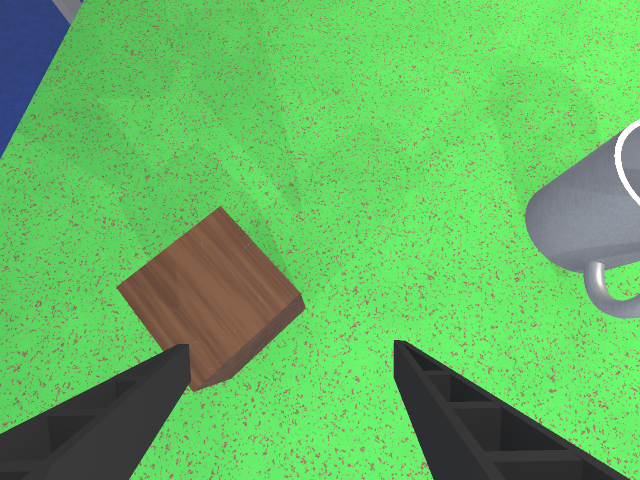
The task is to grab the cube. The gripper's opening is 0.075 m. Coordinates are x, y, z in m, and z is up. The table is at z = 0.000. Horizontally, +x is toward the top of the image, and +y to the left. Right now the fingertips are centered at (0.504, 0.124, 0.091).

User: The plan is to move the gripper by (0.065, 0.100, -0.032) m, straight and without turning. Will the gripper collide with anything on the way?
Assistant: Yes.
